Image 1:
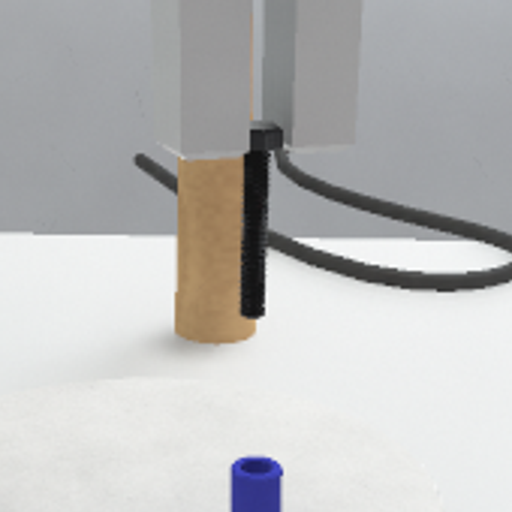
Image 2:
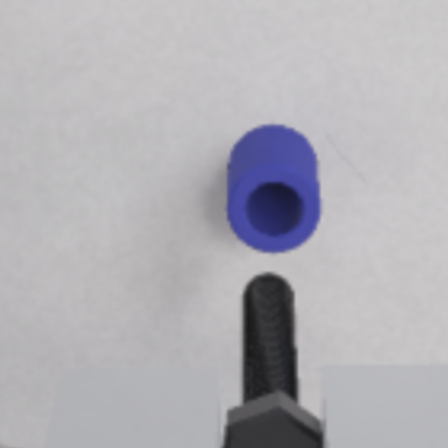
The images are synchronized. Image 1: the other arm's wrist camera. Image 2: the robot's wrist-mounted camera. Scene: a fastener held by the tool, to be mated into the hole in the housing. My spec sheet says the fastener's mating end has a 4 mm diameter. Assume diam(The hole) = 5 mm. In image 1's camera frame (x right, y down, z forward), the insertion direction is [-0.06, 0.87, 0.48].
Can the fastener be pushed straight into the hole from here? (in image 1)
No. Shift the fastener 1 mm to the right and 1 mm nearer to the camera. Then guide it straight in.
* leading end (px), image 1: [251, 314]
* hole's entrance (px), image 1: [256, 466]
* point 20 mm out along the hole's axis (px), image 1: [258, 348]
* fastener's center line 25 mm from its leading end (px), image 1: [257, 144]
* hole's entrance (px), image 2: [273, 210]
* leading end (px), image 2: [268, 295]
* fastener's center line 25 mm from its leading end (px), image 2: [271, 441]
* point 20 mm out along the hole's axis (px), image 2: [275, 290]
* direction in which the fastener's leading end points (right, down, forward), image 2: [0.00, -0.31, 0.95]
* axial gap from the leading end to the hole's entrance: 25 mm
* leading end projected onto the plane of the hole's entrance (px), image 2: [266, 194]
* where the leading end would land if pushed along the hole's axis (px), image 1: [249, 463]
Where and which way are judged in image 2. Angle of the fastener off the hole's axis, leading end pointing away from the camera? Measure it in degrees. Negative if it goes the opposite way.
-1
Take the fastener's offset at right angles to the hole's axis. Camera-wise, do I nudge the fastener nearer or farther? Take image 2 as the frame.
farther
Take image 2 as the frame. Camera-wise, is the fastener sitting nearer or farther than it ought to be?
nearer
